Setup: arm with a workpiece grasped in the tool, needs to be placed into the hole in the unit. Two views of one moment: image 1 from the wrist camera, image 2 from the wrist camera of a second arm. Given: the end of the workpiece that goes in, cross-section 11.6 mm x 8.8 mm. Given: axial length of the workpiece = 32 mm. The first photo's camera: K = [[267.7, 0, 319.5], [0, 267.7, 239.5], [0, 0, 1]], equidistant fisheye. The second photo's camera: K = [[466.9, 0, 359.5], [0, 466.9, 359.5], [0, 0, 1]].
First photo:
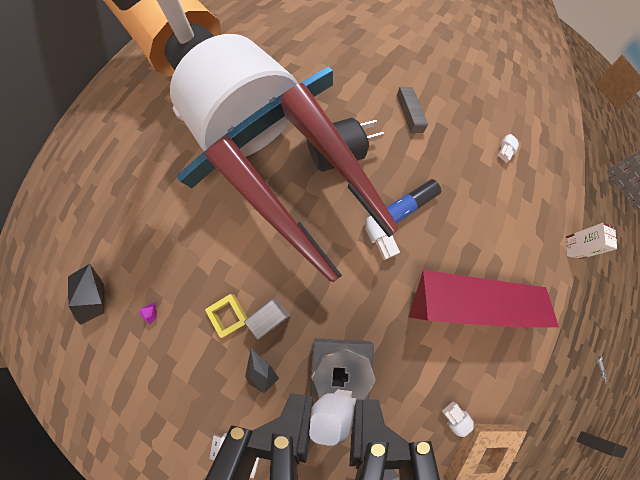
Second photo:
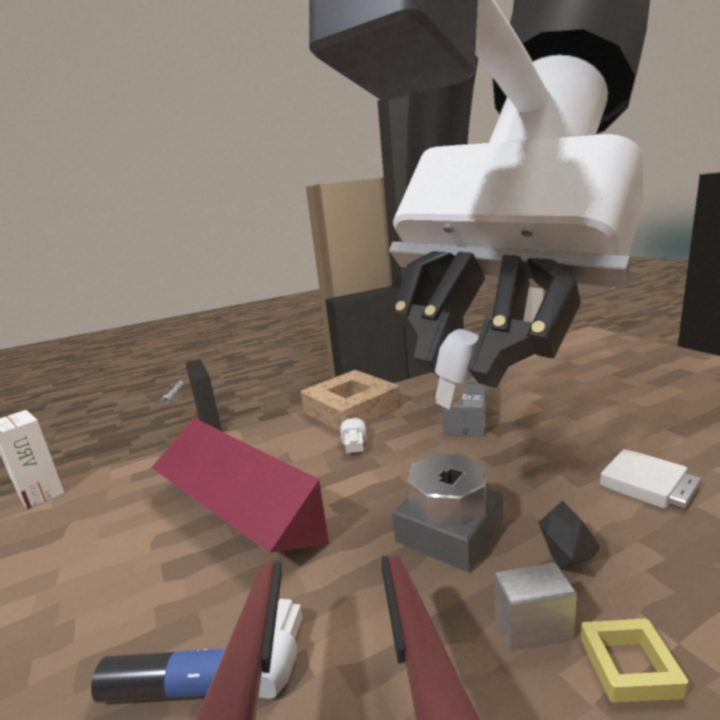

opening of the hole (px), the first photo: (338, 377)
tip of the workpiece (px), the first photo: (343, 401)
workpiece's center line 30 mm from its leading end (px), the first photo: (326, 427)
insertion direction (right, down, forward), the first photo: [0.01, 0.23, 0.97]
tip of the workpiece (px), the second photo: (448, 401)
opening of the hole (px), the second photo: (451, 476)
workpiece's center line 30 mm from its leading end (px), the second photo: (463, 341)
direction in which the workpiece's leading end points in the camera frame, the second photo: [-0.10, 0.86, 0.50]
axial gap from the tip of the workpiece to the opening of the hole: 3.88 cm
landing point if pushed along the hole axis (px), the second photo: (452, 475)
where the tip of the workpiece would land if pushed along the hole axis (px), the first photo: (338, 378)
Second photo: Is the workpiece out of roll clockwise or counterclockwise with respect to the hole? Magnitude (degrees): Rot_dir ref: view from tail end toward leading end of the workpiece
0°
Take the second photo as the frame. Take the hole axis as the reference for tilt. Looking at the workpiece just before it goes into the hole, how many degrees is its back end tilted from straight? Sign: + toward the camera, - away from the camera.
+9°
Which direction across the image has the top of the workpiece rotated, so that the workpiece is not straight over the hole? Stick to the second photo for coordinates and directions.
Right
